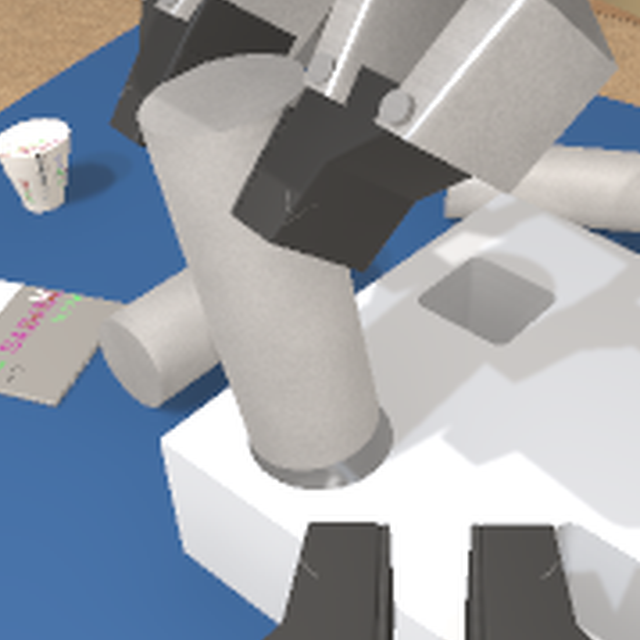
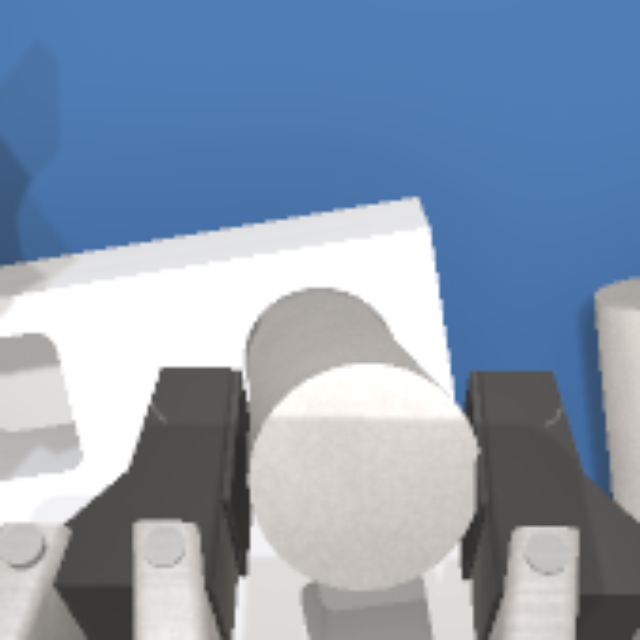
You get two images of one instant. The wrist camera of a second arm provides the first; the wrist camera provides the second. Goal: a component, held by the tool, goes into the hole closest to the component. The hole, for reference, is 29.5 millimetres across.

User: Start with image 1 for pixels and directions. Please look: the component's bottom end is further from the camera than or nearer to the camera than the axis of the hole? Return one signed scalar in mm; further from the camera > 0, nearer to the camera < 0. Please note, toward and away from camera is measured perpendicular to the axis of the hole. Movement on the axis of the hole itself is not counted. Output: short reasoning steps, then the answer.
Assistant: Image 1: tip at [313, 419], hole at [320, 434]
Image 2: tip at [319, 363], hole at [320, 361]
Let g be the gap along the axis, d the offset away from image 1's camera, and s the offset to the right in image 1
s ≈ -1.3 mm
In image 1 it looks 3.2 mm out along the axis: 0.69 g + 0.72 d = 3.2
In image 2 it looks -0.1 mm across the axis (right is positive): 0.87 d - 0.5 s = -0.1
Solving: g = 5.5 mm, d = -0.9 mm
=> -0.9
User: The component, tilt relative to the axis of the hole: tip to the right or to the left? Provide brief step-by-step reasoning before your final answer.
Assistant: Tip at [313, 419]
50 mm back along its center line: [254, 211]
If it were straight, that would be at [306, 206]
The difference has a component of 52.2 px to the left
At about 6.07 px/mm, that's 52.2 / 6.07 = 8.6 mm
Its rear end leans asin(8.6 / 50) = 10° that way, so its tip points to the right
=> right
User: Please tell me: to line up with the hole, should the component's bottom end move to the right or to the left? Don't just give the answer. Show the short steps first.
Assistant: Tip at [313, 419], hole at [320, 434]
Gap along the axis ≈ 5.5 mm
Pushed straight in, it lands at [314, 438]
Its miss has a component of 6.3 px to the left
Scale that way ≈ 4.94 px/mm
Offset = 6.3 / 4.94 = 1.3 mm
=> right
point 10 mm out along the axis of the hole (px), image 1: [319, 399]
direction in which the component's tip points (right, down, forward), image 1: [0.14, 0.65, 0.74]
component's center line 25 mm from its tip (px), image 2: [331, 391]
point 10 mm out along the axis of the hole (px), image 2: [318, 378]
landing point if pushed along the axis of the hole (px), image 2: [320, 354]
